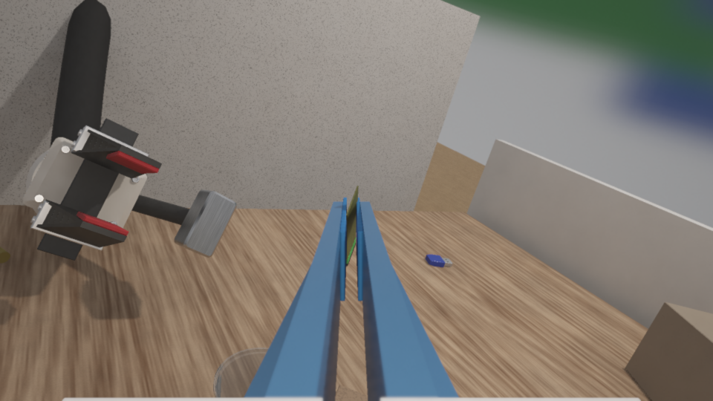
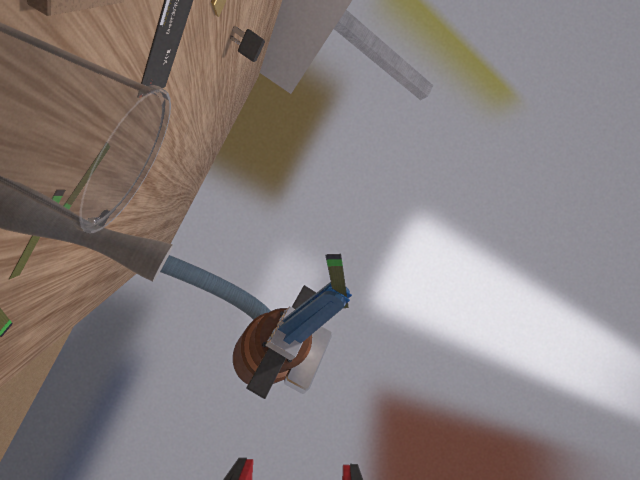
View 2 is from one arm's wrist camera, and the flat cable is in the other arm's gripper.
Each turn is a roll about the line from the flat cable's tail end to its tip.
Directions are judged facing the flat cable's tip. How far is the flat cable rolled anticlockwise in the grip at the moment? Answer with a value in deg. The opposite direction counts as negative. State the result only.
19.7

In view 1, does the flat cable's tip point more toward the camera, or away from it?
Away

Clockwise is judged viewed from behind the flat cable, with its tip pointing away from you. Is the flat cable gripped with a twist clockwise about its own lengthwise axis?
Yes
